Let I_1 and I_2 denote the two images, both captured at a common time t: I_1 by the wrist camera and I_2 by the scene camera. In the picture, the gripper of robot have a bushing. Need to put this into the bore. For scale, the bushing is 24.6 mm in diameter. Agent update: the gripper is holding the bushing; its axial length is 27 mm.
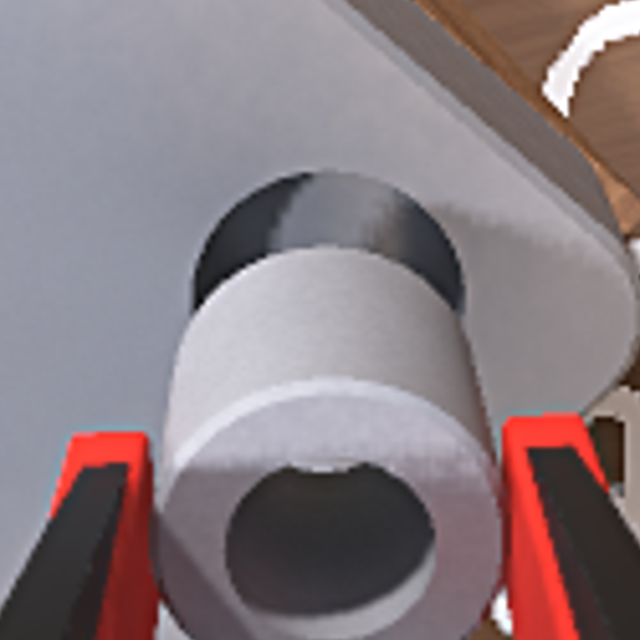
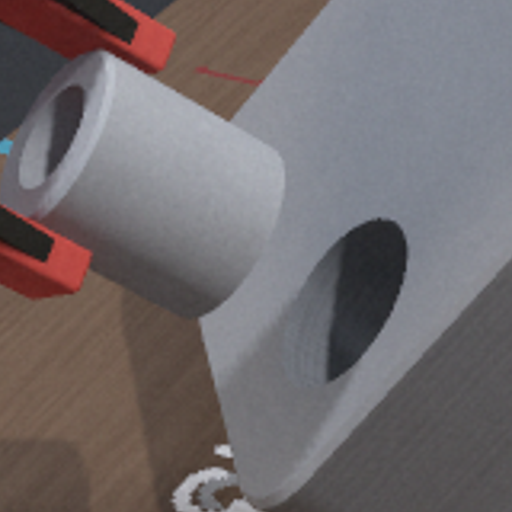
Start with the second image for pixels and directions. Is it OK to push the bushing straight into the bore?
Yes. It's lined up and straight, so push it straight in.
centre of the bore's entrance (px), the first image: (327, 306)
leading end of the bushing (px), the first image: (324, 393)
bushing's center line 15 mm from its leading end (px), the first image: (327, 475)
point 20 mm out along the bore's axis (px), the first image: (322, 394)
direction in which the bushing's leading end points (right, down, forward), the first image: [0.01, -0.53, 0.85]
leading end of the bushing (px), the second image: (224, 231)
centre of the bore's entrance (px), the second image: (343, 302)
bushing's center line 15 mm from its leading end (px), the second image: (128, 179)
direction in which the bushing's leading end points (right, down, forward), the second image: [0.78, 0.40, 0.49]
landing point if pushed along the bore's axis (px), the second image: (343, 303)
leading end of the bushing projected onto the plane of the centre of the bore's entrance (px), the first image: (329, 305)
